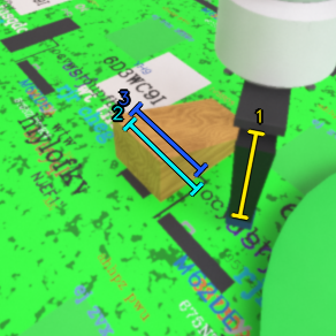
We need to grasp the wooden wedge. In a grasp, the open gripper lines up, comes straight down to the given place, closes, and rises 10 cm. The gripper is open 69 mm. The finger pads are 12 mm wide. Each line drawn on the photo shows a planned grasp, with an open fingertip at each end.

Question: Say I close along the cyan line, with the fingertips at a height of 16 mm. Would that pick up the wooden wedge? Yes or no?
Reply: Yes
